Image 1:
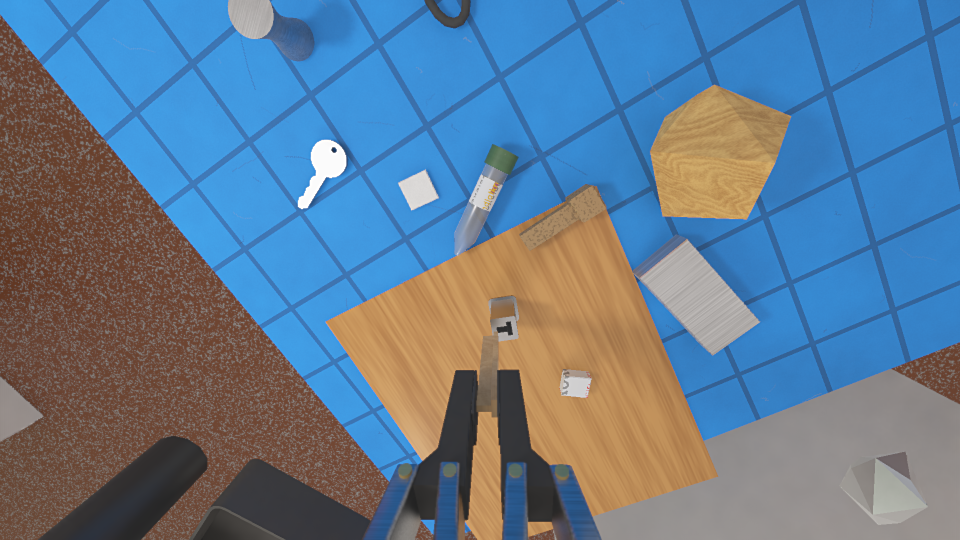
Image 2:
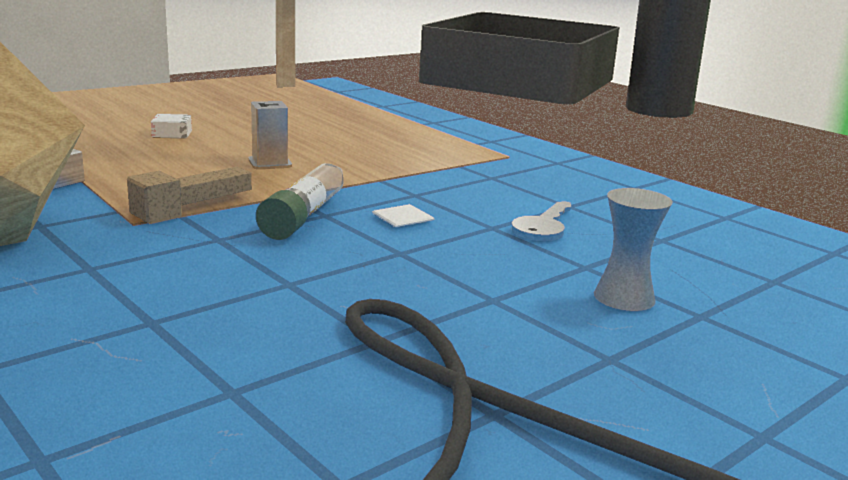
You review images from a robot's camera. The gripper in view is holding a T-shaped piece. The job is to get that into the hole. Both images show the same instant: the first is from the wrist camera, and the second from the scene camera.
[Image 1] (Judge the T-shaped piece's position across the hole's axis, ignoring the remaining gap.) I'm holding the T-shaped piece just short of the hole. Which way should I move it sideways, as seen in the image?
Right.

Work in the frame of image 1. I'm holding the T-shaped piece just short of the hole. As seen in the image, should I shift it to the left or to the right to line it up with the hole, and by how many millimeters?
To the right, 8.5 mm

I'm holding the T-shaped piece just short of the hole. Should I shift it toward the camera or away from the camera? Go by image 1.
I should shift it toward the camera.

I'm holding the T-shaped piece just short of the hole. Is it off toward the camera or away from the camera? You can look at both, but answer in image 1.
It's off away from the camera.

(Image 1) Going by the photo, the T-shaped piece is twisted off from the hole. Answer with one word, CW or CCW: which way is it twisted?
CW

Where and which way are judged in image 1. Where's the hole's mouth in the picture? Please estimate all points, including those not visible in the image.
[504, 329]

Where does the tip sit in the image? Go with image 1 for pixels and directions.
[490, 338]

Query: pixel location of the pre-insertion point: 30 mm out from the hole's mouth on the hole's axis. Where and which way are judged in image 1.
[505, 353]

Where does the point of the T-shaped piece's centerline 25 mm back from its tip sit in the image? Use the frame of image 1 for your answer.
[489, 361]

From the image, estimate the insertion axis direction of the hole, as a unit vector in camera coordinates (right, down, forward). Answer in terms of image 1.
[0.05, -0.29, 0.95]

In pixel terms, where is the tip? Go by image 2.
[285, 86]

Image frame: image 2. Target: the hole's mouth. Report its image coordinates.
[269, 104]

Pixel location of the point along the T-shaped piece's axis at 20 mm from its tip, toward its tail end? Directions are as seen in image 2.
[285, 46]

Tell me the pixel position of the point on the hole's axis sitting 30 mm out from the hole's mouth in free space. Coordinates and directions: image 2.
[268, 45]

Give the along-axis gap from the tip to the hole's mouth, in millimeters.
9.4

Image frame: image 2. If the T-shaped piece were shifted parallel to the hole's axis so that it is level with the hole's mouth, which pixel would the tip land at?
[285, 104]

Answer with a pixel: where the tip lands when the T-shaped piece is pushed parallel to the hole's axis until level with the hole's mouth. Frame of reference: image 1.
[491, 331]
